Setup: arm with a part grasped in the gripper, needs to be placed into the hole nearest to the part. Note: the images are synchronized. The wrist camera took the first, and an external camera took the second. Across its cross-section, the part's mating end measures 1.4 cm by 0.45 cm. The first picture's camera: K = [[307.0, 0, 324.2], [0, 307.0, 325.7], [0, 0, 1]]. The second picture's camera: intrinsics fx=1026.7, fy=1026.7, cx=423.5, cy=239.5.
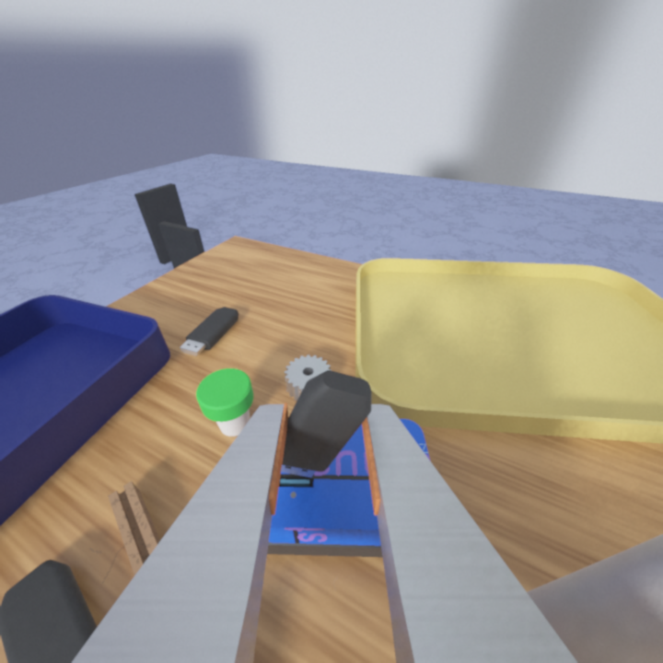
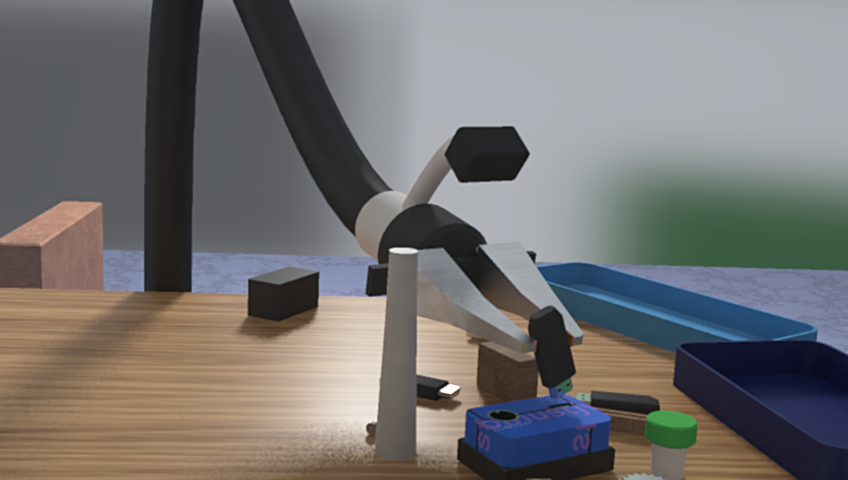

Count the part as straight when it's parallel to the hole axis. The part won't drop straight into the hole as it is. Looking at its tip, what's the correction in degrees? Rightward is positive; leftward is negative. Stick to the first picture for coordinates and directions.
+21°

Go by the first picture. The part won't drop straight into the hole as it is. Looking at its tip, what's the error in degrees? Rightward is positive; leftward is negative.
-21°

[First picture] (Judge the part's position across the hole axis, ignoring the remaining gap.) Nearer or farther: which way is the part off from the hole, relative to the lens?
Farther

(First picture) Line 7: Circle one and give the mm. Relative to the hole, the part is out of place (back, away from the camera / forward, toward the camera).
Back, away from the camera, 1 mm
